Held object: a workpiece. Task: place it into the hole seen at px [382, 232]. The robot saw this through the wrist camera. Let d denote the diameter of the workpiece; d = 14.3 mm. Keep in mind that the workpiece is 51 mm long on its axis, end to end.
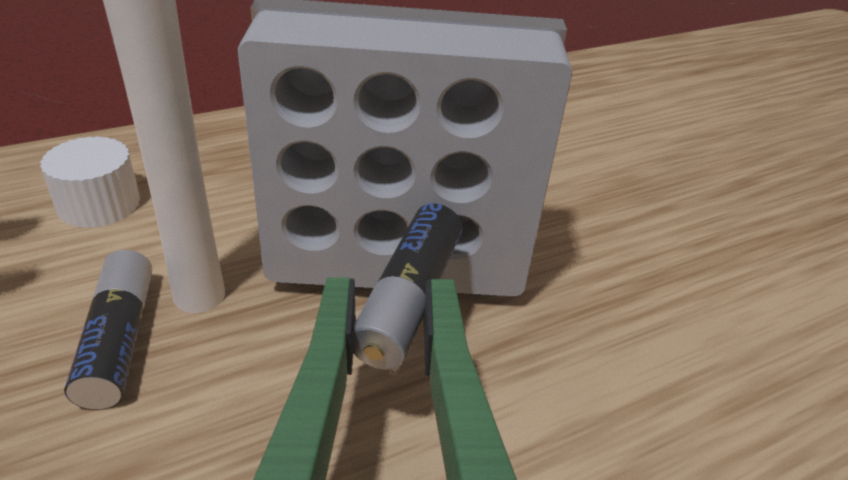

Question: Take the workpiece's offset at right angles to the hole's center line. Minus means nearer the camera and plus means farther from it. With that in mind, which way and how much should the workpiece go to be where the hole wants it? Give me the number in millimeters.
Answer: +7.1 mm
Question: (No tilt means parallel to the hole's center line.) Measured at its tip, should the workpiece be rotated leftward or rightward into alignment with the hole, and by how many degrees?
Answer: Leftward, 17°
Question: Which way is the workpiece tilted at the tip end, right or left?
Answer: Right
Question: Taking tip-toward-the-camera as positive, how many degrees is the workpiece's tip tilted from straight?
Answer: 2 degrees
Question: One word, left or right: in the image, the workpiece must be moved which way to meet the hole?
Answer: left
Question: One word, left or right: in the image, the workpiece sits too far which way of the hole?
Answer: right
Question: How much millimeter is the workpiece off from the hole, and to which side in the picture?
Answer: 16.1 mm to the right
